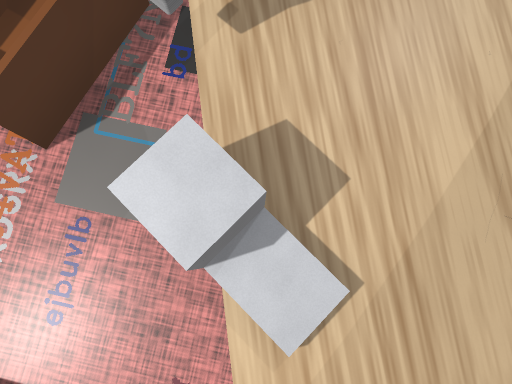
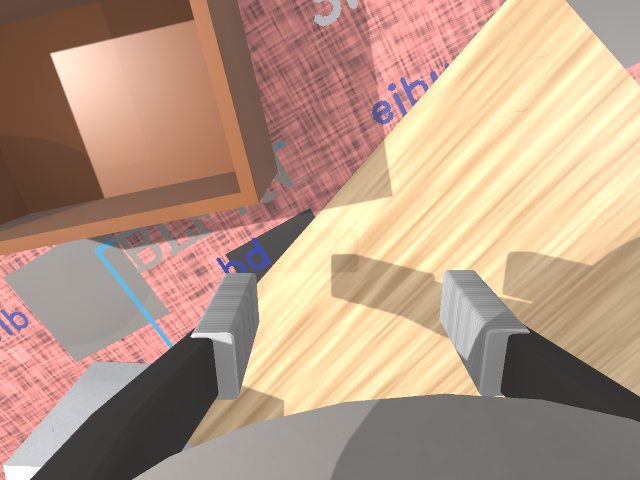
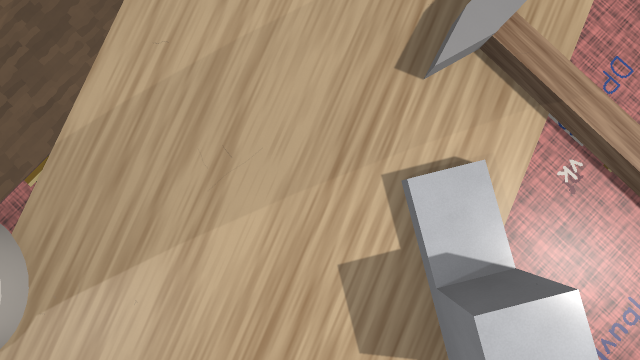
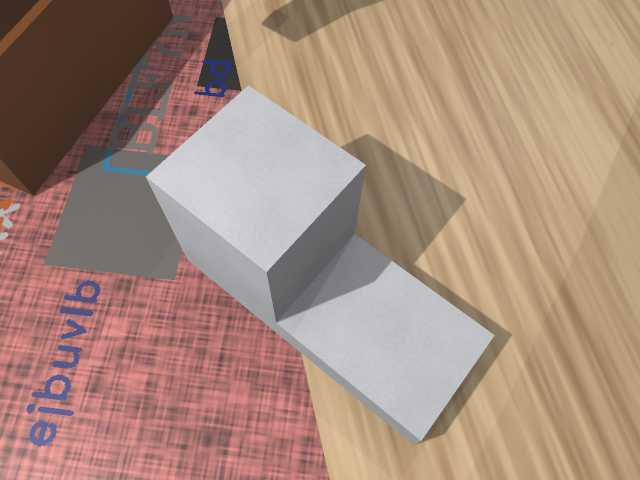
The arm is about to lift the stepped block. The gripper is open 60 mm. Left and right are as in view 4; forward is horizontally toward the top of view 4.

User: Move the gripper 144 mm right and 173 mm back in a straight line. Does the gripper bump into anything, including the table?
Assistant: No
